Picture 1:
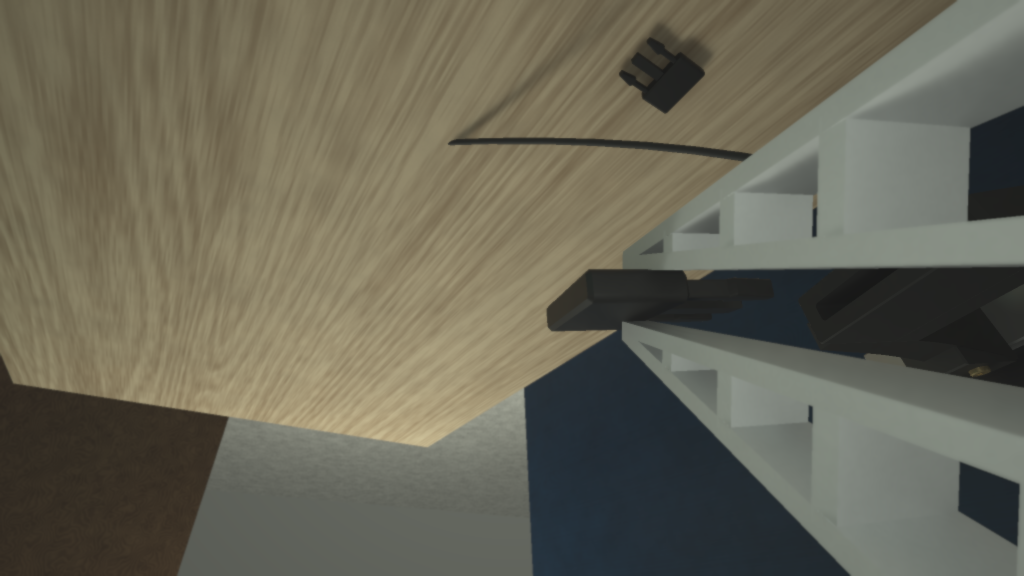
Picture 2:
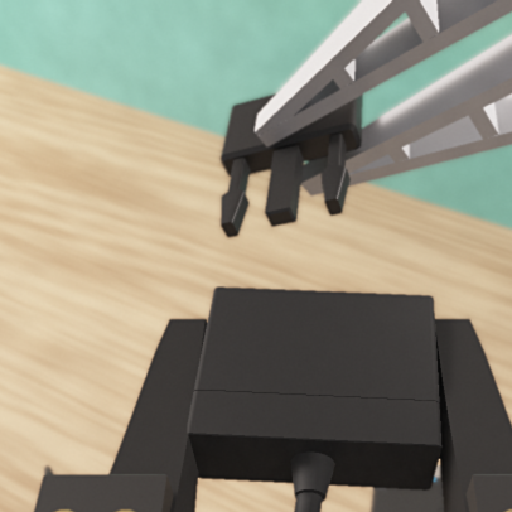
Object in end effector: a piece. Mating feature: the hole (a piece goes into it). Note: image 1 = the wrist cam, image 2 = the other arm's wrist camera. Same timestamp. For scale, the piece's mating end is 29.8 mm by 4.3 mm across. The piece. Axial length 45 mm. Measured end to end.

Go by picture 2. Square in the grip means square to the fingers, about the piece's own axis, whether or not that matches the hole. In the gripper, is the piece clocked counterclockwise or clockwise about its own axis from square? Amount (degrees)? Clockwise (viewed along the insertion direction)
18° counterclockwise
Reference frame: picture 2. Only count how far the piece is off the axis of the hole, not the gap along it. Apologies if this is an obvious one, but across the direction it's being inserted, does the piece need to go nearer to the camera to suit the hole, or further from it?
nearer
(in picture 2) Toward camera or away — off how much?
2 mm away from the camera.
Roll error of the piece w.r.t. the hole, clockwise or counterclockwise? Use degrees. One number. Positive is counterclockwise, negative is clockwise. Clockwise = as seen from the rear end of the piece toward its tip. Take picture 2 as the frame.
-18
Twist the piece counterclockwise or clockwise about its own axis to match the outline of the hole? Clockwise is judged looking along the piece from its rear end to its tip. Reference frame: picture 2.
Counterclockwise
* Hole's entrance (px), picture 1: [862, 280]
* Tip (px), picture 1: [735, 302]
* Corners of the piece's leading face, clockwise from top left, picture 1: [703, 306], [770, 278], [774, 296], [706, 321]
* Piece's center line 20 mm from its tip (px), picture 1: [662, 303]
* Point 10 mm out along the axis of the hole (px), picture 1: [827, 281]
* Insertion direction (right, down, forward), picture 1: [0.98, -0.01, 0.19]
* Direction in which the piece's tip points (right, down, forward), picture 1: [0.98, -0.01, 0.19]
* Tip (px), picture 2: [280, 219]
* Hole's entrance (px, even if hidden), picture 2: [323, 316]
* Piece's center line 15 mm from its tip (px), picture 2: [286, 174]
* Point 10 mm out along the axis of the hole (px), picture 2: [326, 278]
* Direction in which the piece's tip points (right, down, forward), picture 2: [-0.06, 0.80, -0.60]
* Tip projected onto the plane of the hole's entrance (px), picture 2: [267, 317]
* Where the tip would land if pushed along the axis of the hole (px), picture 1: [829, 301]
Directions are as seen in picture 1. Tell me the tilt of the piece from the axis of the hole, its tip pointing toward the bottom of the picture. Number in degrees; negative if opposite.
0
